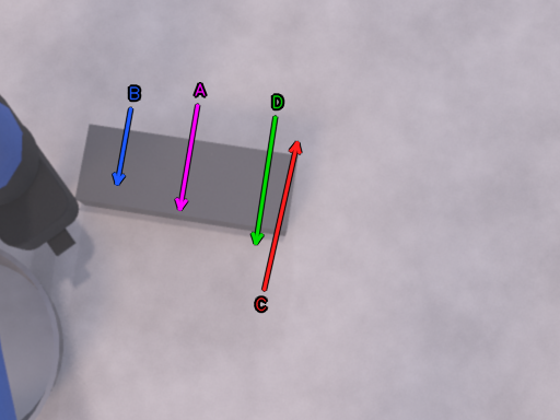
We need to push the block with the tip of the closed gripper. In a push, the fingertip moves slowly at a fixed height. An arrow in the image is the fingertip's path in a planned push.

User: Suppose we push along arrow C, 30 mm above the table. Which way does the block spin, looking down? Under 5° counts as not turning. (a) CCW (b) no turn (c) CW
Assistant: a
